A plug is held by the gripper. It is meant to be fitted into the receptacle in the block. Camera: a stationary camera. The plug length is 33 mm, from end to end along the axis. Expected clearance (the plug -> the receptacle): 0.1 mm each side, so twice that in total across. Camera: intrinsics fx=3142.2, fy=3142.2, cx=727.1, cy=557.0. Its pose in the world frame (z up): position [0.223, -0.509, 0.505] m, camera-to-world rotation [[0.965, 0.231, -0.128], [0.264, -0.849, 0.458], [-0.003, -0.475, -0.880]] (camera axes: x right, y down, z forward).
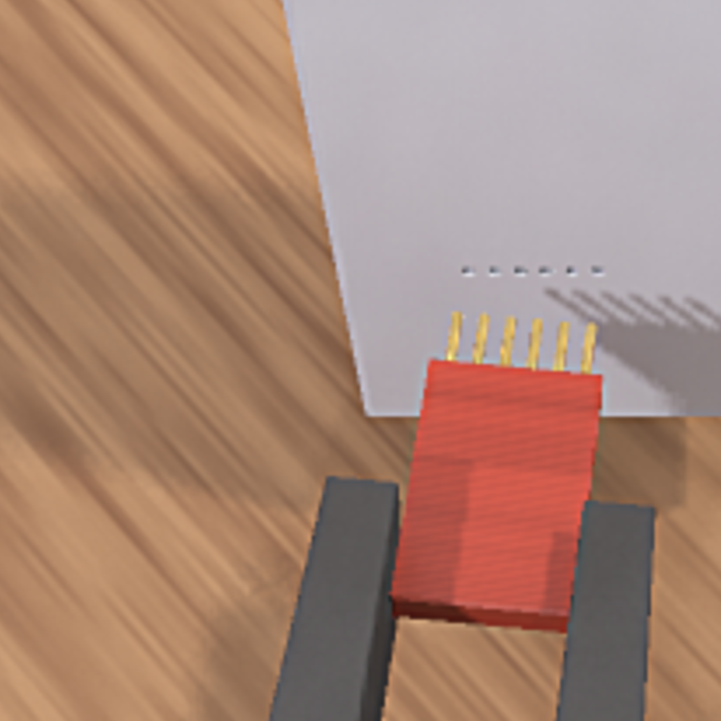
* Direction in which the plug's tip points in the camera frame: [0.08, -0.83, 0.55]
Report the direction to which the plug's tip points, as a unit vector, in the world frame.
[-0.19, 0.98, -0.09]
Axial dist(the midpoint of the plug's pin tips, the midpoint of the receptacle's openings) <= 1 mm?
No
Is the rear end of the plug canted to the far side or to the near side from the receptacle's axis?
Near side
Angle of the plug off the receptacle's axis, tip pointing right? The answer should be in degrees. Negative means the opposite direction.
5
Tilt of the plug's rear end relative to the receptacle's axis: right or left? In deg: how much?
Left, 5°
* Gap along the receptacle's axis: 0.0100 m
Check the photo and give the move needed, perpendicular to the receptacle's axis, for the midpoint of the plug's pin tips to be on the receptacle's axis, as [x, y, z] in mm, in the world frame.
[0.2, 0.0, -6.7]
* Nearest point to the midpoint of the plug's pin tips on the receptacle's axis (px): [530, 358]
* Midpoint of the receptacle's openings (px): [533, 271]
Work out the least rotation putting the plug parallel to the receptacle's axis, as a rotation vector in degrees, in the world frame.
[5, 1, 5]
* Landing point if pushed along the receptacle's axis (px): [527, 232]
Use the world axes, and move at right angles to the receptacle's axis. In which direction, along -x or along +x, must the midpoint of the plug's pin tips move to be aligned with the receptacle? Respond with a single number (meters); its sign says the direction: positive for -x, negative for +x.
-0.0002
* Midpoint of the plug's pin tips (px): [524, 320]
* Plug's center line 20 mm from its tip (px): [499, 494]
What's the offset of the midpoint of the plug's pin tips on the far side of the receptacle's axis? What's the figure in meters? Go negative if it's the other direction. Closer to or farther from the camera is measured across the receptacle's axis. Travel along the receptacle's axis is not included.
-0.0067
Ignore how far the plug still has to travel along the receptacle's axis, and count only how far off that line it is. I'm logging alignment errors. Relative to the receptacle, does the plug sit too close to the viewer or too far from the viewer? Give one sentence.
It sits too close to the viewer.
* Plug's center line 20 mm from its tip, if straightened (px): [517, 505]
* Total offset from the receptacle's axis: 0.0067 m
